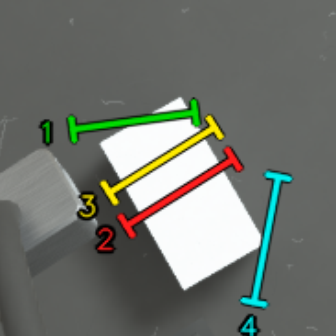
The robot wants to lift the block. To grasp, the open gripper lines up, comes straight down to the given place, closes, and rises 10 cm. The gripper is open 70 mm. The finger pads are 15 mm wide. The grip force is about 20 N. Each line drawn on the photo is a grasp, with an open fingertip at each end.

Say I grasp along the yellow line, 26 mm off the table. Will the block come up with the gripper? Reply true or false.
true
